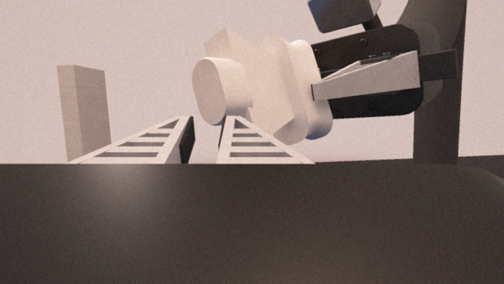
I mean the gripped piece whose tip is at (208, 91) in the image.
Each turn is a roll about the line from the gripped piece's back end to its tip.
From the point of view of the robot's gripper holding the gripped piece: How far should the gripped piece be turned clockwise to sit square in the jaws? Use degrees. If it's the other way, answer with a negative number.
-14.4
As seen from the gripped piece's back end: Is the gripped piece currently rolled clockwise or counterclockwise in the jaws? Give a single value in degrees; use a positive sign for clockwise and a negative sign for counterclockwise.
14.4
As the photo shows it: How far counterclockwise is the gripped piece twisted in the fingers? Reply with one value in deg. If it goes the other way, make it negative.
14.4
